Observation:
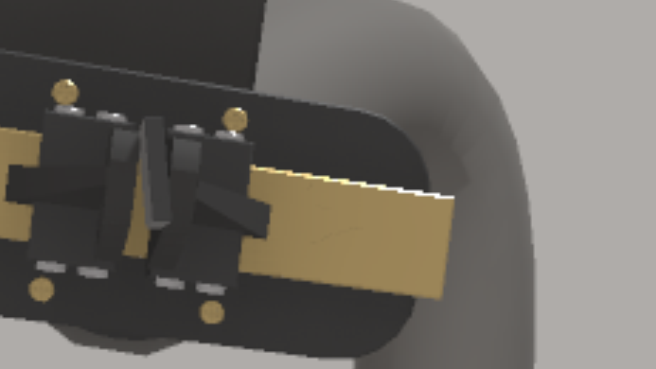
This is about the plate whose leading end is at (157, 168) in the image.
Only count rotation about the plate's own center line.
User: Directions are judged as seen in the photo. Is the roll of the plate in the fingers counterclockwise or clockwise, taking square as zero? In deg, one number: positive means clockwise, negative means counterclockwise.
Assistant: -12
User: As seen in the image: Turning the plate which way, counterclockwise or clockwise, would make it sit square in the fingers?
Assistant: Clockwise
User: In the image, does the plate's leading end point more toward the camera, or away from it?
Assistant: Toward
